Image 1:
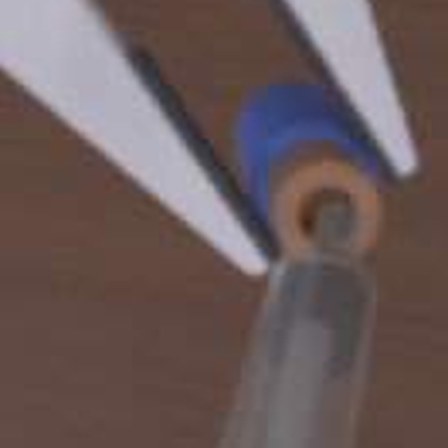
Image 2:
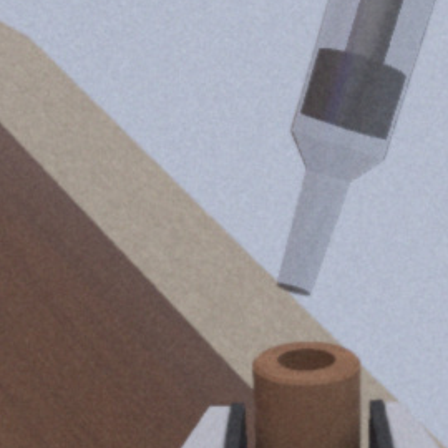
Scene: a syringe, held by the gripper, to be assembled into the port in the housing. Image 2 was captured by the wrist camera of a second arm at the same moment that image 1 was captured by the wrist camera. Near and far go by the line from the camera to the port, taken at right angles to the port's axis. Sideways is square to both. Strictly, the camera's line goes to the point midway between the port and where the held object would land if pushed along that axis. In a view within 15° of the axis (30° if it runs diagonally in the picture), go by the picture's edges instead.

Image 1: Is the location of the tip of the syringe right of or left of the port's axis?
right
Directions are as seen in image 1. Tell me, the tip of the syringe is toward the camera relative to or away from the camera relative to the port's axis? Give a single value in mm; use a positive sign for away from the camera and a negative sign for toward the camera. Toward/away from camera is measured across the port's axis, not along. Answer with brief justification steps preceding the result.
Image 1: tip at [339, 217], port at [327, 216]
Image 2: tip at [293, 289], port at [306, 359]
Let g be the gap along the axis, d the offset away from image 1's camera, and s the offset to the right in image 1
s ≈ 1.0 mm
In image 1 it looks 0.6 mm out along the axis: 0.28 g + 0.96 d - 0.01 s = 0.6
In image 2 it looks 7.0 mm out along the axis: 0.93 g + 0.37 d + 0.04 s = 7.0
Solving: g = 8.2 mm, d = -1.8 mm
So: -1.8
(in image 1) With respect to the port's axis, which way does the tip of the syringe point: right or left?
right
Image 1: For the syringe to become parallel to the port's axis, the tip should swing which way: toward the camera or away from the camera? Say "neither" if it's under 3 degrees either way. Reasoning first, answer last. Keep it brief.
Tip at [339, 217]
30 mm back along its center line: [300, 387]
If it were straight, that would be at [390, 314]
The difference has a component of 31.2 px away from the camera
At about 11.82 px/mm, that's 31.2 / 11.82 = 2.6 mm
Its tail end leans asin(2.6 / 30) = 5° that way, so its tip points toward the camera
So: away
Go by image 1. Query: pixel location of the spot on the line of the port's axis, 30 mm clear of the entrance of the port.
[372, 305]
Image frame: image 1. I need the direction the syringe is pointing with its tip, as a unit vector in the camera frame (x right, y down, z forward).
[0.19, -0.57, 0.80]
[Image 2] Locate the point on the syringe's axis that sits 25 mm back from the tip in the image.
[370, 38]
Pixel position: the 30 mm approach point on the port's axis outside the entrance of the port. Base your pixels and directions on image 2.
[301, 62]
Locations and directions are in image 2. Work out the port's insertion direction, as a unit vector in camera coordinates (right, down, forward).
[0.02, 0.96, 0.26]
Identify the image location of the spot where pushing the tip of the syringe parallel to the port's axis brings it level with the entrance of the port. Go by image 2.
[295, 365]
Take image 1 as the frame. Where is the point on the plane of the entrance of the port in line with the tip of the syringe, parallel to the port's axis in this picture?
[329, 197]
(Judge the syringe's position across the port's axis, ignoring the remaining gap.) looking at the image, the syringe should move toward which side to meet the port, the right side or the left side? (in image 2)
the right side
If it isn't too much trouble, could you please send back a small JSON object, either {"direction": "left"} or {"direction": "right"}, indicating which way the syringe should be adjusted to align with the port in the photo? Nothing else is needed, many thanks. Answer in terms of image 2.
{"direction": "right"}
